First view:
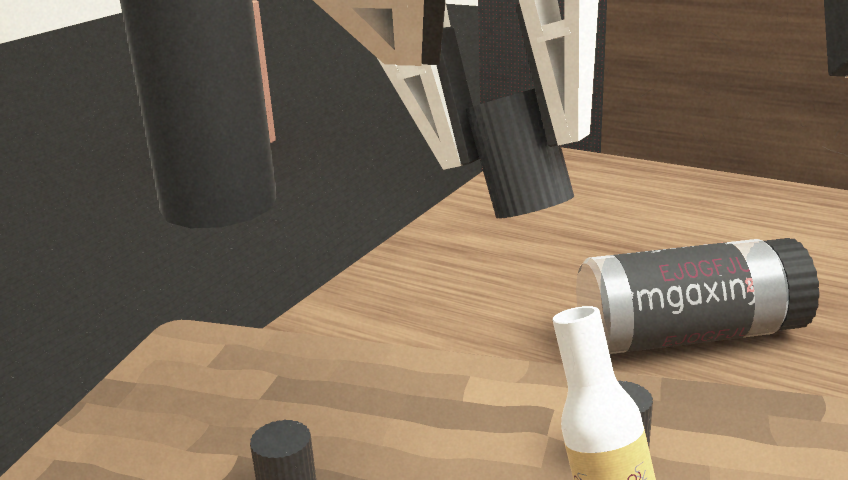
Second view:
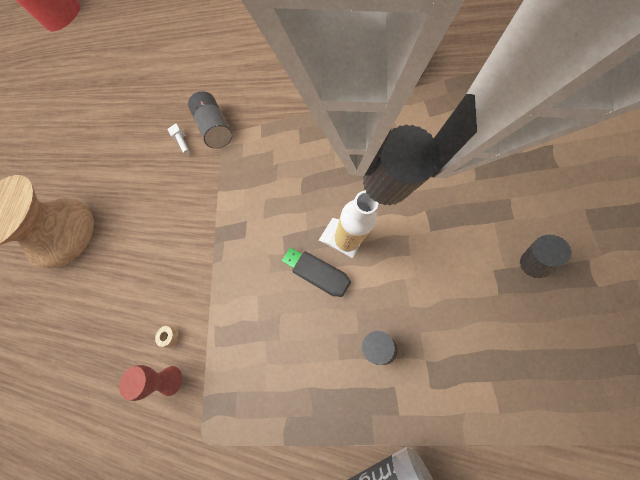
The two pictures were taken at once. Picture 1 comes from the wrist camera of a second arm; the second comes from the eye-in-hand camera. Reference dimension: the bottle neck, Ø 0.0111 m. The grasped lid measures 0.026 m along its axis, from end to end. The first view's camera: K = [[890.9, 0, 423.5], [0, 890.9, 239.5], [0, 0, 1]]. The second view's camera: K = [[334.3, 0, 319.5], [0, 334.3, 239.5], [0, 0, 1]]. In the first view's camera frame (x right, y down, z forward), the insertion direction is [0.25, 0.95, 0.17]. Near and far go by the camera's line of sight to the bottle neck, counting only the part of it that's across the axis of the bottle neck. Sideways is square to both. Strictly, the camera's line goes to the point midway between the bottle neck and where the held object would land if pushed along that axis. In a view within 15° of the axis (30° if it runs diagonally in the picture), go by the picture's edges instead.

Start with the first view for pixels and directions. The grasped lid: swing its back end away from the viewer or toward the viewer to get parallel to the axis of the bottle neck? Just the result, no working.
Toward
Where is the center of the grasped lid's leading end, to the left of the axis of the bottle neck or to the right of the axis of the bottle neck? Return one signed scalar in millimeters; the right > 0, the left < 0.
-3
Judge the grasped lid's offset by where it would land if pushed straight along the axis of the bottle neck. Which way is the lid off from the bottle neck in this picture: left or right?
left
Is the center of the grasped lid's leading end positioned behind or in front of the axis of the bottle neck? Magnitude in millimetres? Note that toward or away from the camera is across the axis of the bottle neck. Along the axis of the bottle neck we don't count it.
1 mm behind
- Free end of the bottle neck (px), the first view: (575, 314)
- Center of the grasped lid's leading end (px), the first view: (534, 206)
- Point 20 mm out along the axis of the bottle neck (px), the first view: (556, 232)
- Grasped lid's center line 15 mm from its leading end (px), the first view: (517, 144)
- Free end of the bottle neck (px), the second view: (366, 202)
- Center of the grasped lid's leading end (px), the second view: (387, 181)
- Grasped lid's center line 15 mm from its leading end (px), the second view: (399, 166)
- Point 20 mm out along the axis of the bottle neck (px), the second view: (374, 187)
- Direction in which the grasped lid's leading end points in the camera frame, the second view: [-0.06, 0.14, 0.99]
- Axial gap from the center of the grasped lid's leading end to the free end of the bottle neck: 27 mm
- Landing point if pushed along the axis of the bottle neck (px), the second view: (374, 202)
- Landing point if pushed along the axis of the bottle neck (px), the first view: (560, 316)
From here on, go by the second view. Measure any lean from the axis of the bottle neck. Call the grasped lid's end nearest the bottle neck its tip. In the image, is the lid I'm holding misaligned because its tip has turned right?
No
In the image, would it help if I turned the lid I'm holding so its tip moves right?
Yes
